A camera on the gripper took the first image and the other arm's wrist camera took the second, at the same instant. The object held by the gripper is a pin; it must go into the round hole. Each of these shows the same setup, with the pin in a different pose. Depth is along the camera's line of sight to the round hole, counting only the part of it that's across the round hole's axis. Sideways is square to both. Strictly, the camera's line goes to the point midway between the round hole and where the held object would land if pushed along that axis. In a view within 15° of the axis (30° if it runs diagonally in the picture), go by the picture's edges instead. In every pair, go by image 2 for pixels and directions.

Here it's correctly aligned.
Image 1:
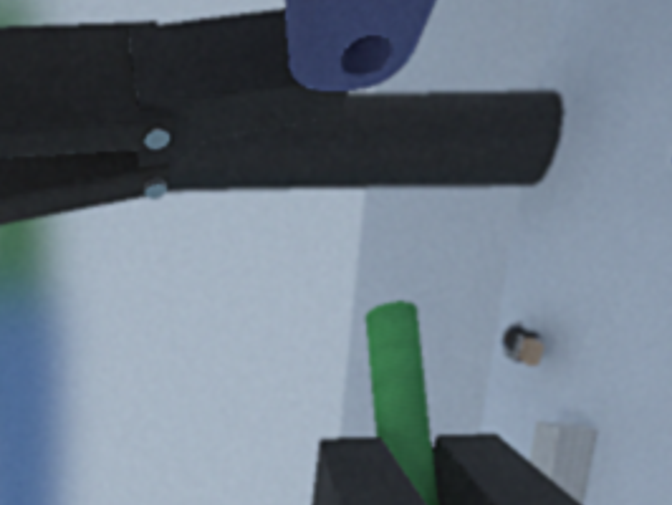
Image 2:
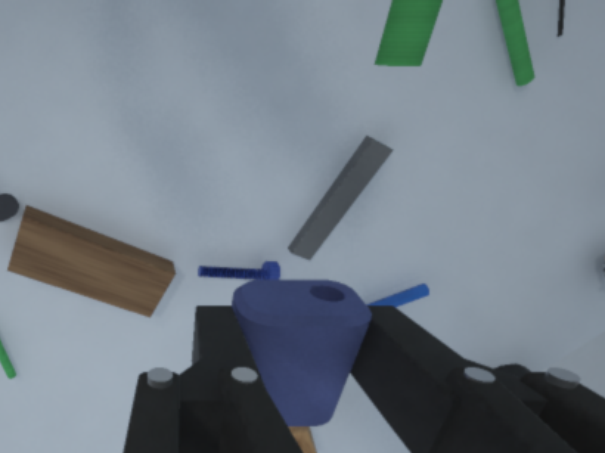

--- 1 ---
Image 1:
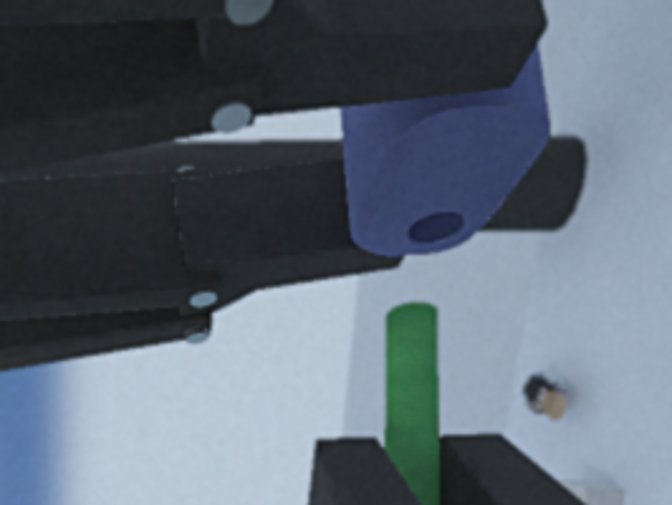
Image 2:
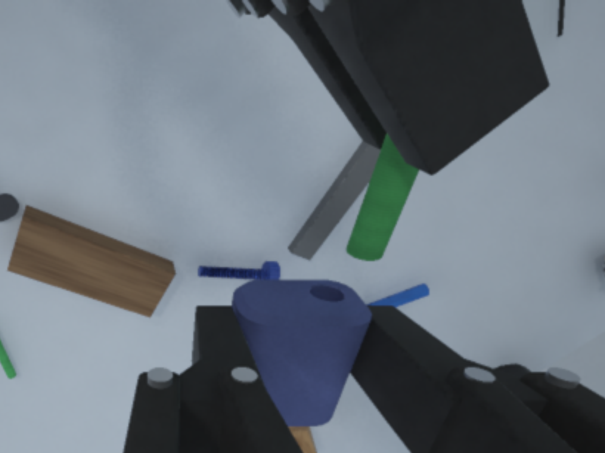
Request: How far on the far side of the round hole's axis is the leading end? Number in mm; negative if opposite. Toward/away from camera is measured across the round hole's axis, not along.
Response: -1.5
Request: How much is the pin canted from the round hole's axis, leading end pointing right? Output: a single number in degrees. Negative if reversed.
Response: -2
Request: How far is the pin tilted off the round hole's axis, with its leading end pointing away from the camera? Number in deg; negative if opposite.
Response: +6

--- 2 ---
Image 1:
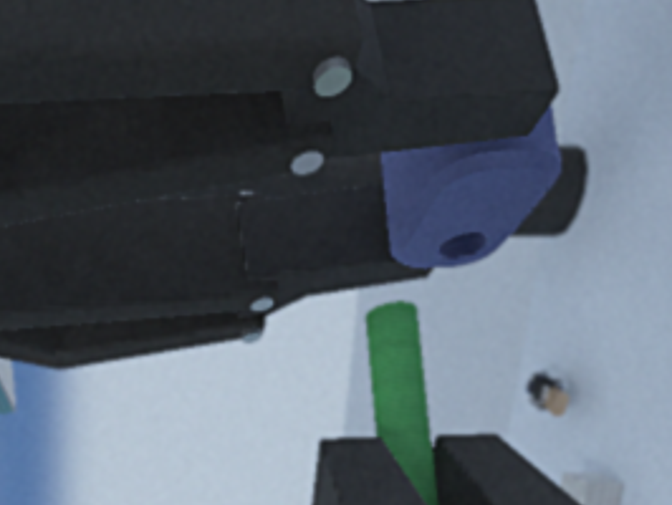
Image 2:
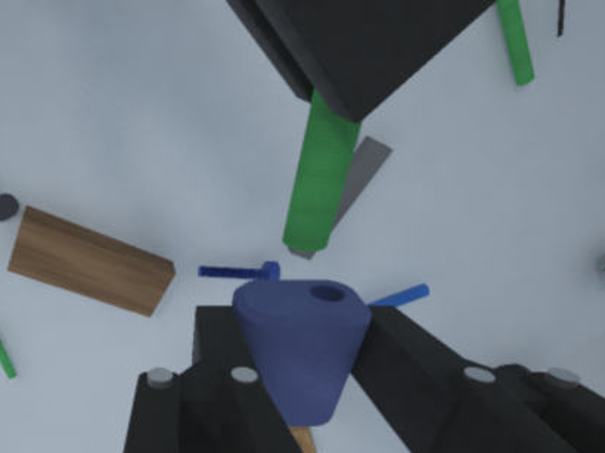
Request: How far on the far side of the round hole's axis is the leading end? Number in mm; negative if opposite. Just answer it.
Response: -26.2
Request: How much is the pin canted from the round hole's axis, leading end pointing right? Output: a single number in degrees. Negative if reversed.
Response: 0
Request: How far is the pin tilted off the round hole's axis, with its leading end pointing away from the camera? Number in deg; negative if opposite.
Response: 0

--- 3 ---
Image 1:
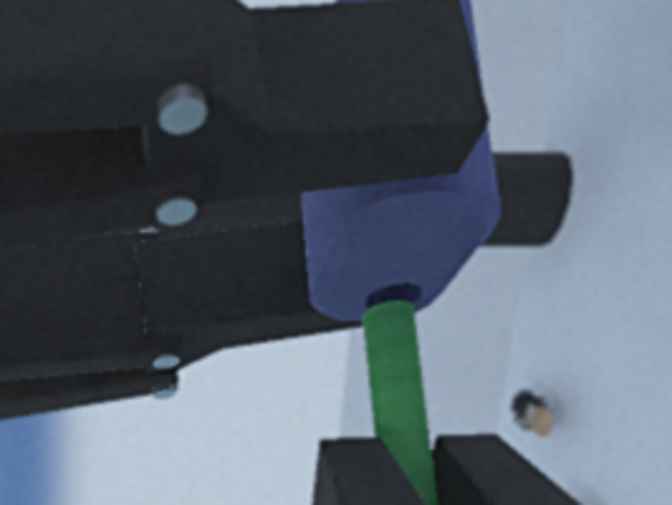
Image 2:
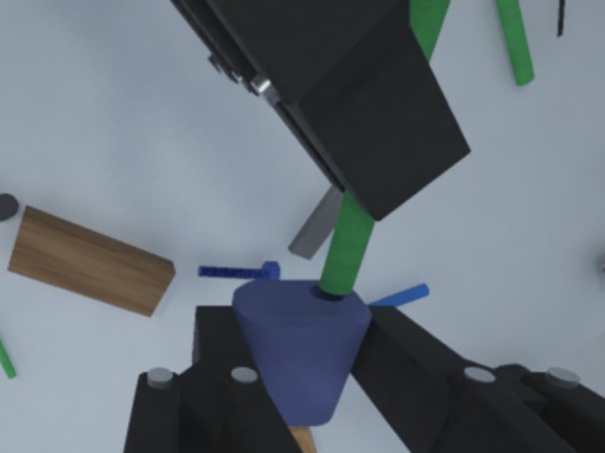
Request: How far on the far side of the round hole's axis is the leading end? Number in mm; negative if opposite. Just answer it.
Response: -0.1
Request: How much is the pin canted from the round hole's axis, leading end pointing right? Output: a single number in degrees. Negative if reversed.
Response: 0
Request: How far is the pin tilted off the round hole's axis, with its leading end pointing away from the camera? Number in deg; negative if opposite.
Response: 0

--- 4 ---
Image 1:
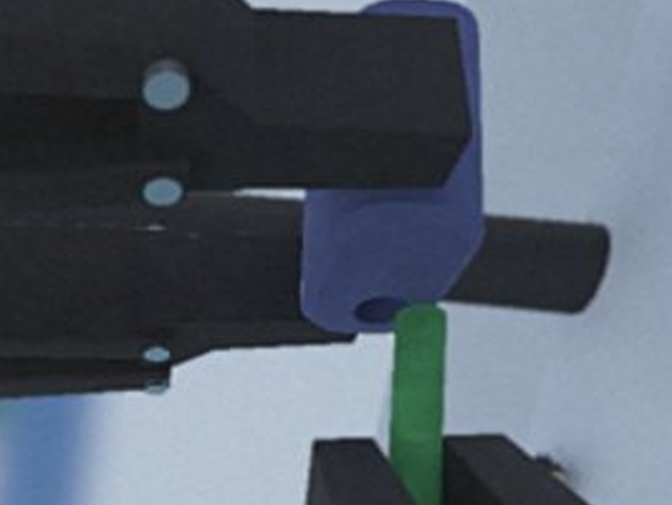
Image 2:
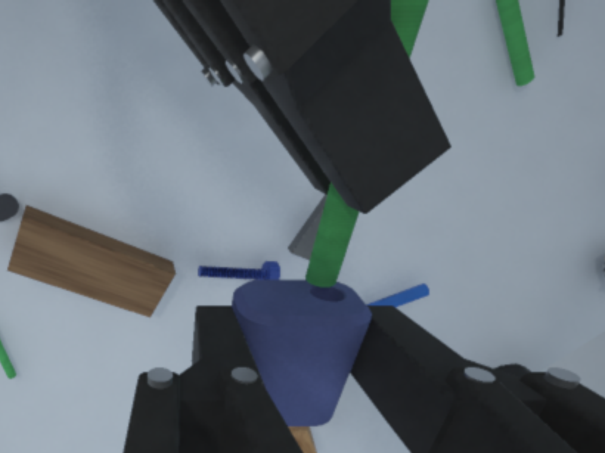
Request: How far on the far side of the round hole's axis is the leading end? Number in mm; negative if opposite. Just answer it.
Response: +5.8
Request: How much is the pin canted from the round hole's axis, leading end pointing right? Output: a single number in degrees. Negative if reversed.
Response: -1
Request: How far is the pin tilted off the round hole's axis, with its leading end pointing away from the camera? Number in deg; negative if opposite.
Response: +2
